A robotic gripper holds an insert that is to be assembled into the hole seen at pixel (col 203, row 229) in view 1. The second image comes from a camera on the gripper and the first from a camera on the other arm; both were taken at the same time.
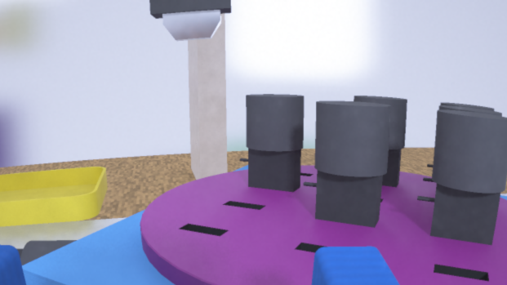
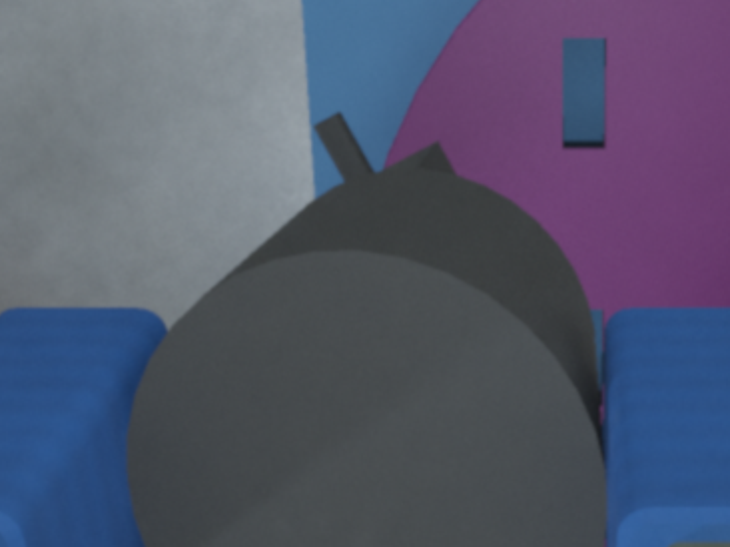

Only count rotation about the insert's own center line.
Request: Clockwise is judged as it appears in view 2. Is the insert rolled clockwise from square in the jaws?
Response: no
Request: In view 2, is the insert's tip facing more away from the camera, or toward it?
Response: away
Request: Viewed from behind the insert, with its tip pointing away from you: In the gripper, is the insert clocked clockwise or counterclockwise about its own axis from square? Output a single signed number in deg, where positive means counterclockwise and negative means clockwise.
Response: 27
